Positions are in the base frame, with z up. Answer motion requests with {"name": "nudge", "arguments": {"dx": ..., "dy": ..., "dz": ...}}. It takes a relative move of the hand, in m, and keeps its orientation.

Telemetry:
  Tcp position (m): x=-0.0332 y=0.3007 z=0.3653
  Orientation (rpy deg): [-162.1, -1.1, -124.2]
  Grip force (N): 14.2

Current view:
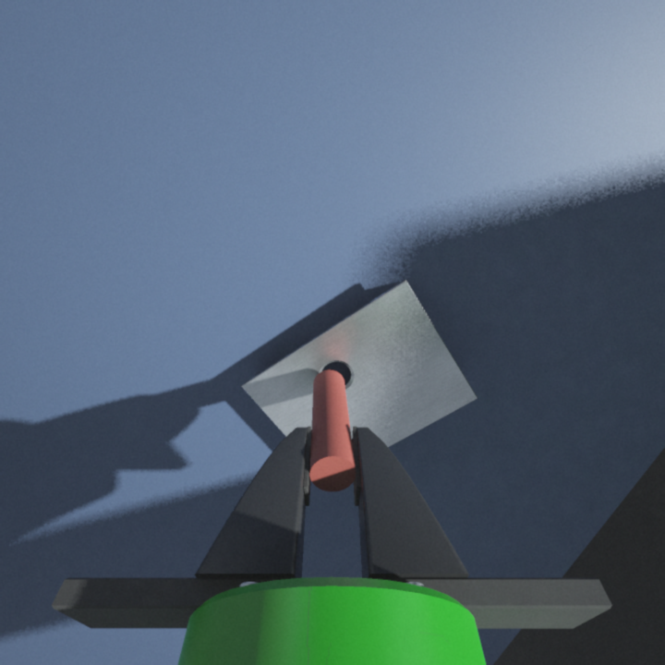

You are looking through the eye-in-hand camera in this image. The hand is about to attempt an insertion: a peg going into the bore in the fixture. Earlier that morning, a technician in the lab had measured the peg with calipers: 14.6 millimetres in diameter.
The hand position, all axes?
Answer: x=-0.0332 y=0.3007 z=0.3653
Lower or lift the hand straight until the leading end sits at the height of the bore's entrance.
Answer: {"name": "nudge", "arguments": {"dx": 0.0000, "dy": 0.0000, "dz": -0.0073}}
